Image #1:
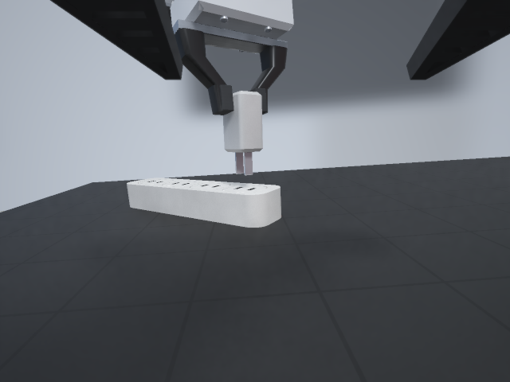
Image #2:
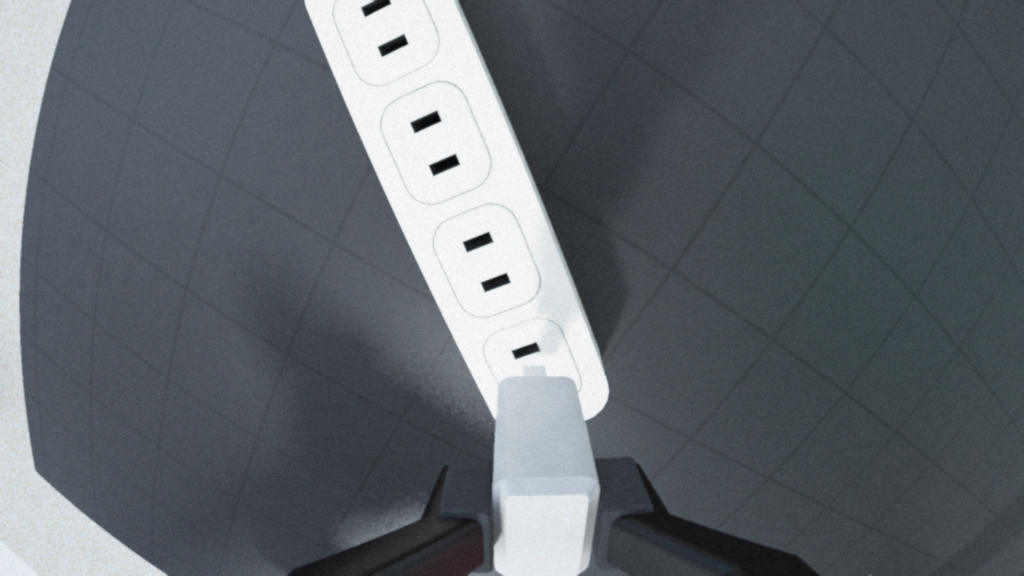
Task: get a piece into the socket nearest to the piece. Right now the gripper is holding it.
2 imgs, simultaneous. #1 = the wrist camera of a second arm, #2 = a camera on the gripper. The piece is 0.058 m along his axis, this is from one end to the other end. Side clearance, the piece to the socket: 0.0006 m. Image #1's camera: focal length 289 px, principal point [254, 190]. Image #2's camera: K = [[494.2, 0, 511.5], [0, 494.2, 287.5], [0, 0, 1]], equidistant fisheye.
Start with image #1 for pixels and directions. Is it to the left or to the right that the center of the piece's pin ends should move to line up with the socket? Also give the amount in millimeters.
0.0 mm
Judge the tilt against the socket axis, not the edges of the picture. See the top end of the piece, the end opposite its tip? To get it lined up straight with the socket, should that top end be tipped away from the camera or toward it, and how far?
Toward the camera, 1.9 degrees.
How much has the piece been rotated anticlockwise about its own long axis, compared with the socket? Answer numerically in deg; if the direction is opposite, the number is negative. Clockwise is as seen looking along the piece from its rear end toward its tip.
-22.1
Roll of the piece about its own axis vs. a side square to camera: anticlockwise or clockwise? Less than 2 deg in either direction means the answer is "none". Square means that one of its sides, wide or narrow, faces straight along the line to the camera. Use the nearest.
Anticlockwise
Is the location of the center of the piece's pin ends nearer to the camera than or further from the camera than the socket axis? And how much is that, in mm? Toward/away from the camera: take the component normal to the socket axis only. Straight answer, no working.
0.0 mm
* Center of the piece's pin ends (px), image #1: [244, 174]
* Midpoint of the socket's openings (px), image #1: [245, 188]
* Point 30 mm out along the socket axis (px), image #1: [242, 148]
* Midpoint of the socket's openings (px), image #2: [533, 368]
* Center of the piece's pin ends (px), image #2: [533, 386]
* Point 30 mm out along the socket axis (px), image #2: [533, 426]
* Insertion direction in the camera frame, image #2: [0.04, -0.34, 0.94]
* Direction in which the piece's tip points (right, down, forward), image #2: [0.00, -0.33, 0.94]
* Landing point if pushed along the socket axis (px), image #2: [533, 368]
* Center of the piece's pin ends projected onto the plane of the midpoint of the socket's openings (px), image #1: [245, 188]
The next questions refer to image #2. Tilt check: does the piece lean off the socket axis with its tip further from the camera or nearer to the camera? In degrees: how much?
0.8 deg further
